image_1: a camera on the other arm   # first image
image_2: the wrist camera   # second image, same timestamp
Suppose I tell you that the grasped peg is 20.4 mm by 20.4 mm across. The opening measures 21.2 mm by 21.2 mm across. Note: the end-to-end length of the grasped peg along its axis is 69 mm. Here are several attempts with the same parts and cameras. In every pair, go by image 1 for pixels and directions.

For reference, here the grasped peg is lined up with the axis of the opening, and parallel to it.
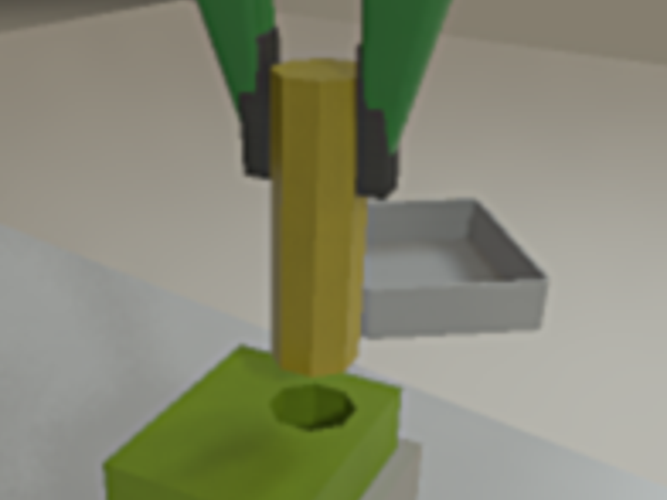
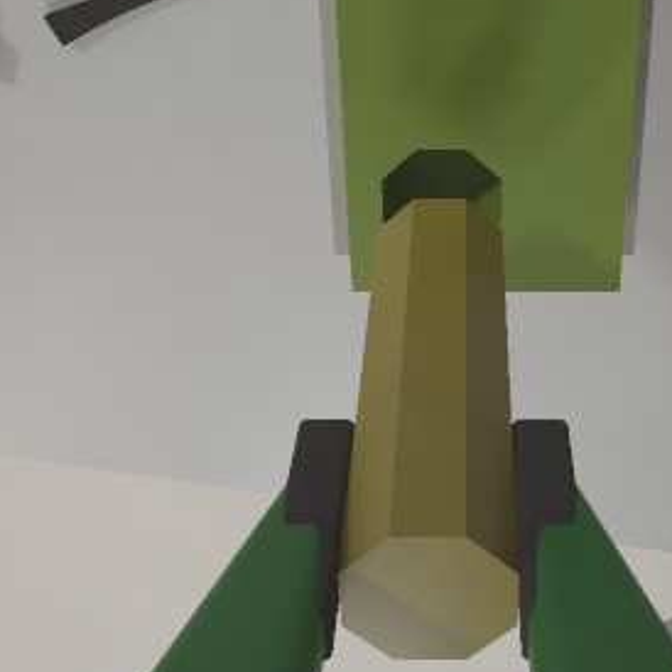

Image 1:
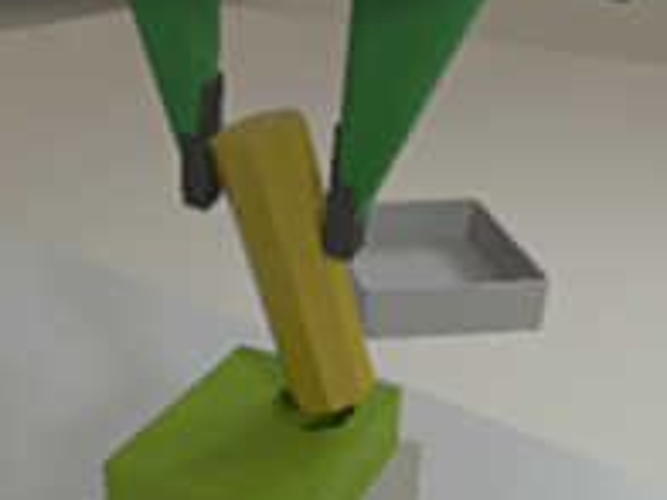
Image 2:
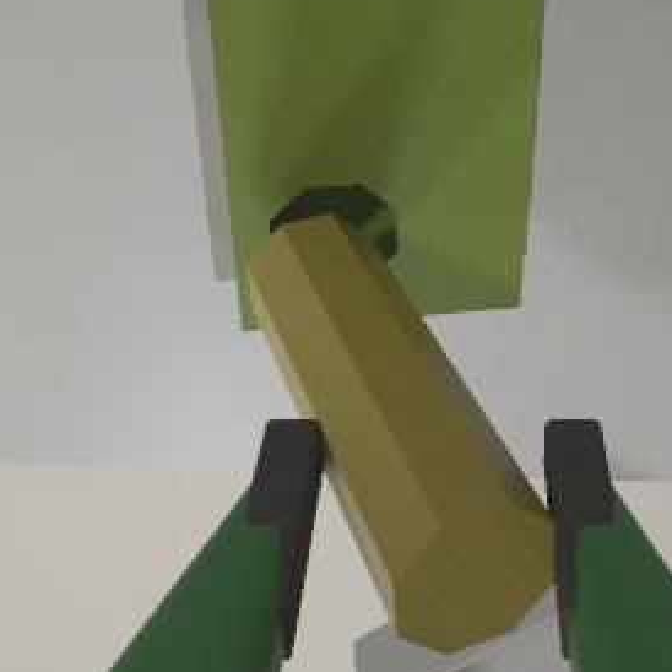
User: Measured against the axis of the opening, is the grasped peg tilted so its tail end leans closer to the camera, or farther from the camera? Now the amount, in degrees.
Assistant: Closer, 2 deg

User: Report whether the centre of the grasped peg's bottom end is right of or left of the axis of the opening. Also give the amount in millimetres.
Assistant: Right, 4.9 mm

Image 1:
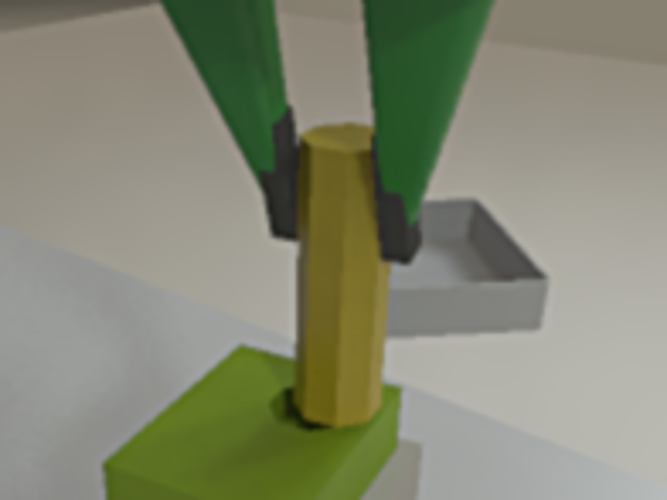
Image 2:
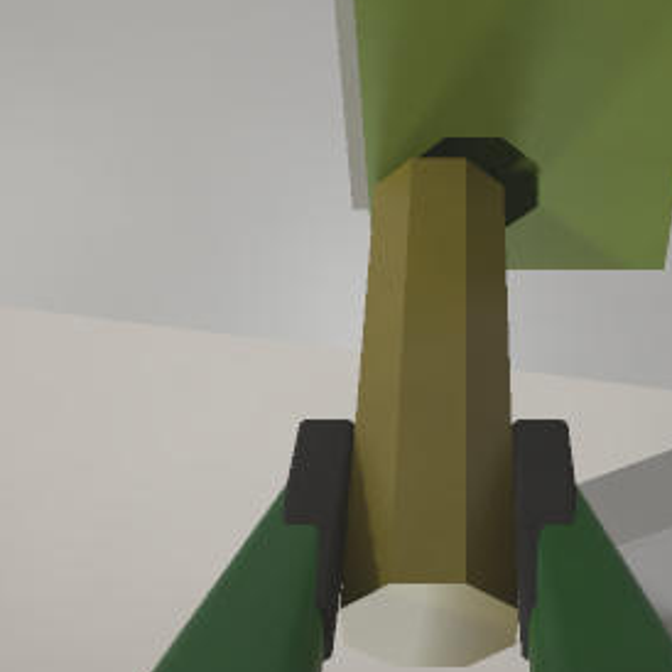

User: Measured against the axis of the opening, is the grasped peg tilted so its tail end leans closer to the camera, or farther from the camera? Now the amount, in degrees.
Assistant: 0 deg

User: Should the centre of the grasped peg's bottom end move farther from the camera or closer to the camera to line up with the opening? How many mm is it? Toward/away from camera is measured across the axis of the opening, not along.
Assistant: Closer, 0.8 mm

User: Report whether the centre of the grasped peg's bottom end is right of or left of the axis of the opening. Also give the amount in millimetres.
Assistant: Right, 6.3 mm

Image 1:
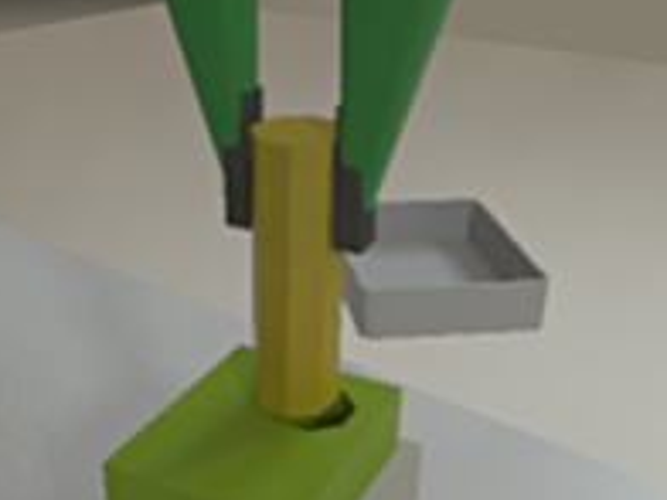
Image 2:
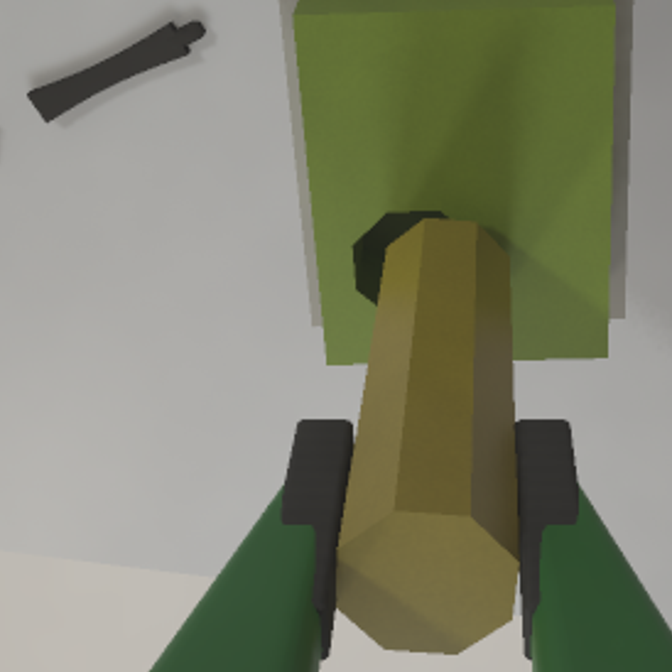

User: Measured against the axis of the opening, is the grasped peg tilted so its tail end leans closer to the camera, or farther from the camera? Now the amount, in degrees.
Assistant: Closer, 2 deg

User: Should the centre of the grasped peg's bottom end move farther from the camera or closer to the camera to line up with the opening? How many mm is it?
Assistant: Closer, 2.3 mm

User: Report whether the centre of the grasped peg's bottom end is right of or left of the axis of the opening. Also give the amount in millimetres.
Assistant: Left, 4.5 mm

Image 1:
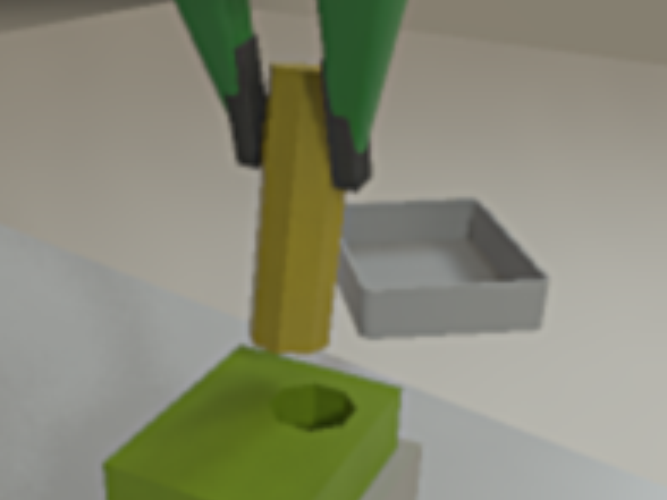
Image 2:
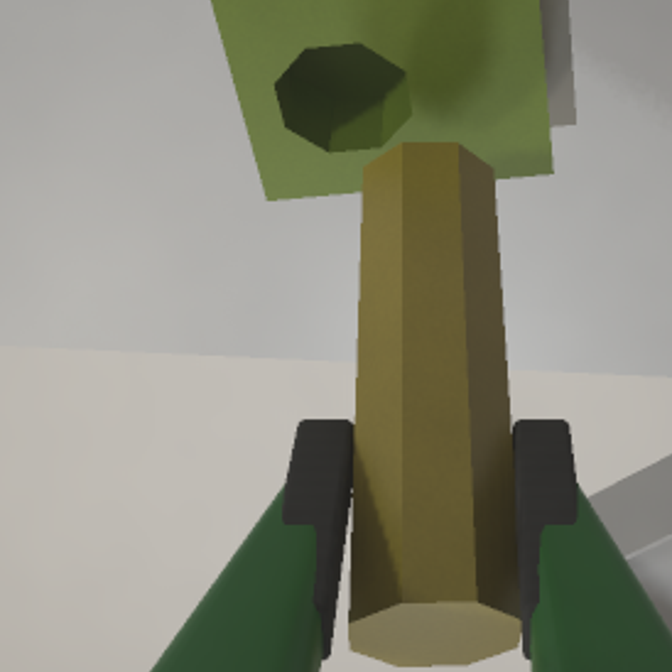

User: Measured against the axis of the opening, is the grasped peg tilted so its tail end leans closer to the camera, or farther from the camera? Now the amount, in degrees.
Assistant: Farther, 9 deg

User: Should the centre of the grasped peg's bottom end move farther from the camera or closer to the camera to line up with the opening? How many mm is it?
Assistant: Closer, 14.5 mm

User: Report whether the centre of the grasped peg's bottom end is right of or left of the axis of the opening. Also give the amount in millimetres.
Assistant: Left, 6.7 mm
